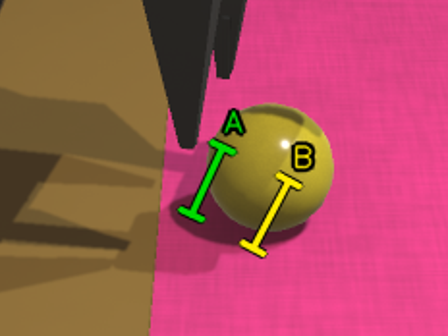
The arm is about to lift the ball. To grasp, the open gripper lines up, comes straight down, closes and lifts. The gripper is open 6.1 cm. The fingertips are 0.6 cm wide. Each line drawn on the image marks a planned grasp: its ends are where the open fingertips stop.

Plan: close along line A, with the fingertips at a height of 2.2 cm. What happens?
A finger catches its edge, and pushes it aside.
